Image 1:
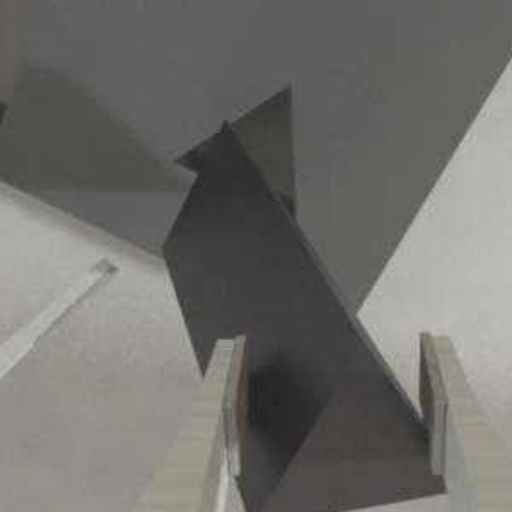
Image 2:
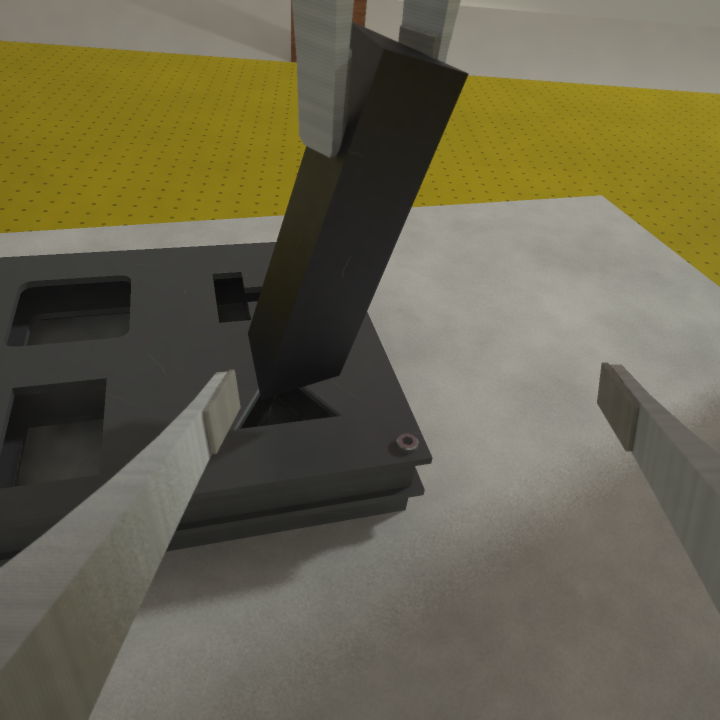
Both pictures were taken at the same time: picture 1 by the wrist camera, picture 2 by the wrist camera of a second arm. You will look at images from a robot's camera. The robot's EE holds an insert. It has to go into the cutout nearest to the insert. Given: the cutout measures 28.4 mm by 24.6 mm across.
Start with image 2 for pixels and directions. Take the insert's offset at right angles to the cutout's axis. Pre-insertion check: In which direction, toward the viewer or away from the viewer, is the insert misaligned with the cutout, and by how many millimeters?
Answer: Toward the viewer, 4.7 mm

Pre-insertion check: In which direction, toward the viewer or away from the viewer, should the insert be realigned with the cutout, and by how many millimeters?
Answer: Away from the viewer, 4.7 mm

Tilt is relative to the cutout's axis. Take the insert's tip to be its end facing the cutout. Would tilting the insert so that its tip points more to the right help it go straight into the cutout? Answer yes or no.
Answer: yes

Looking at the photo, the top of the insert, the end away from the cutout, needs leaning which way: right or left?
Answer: left

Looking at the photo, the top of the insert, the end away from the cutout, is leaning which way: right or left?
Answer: right

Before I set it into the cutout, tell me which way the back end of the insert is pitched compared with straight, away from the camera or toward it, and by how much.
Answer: Away from the camera by 5.2°

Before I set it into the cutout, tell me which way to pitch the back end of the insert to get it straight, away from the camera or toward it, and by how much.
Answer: Toward the camera by 5.2°

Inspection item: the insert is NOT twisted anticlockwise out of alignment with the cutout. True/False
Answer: False
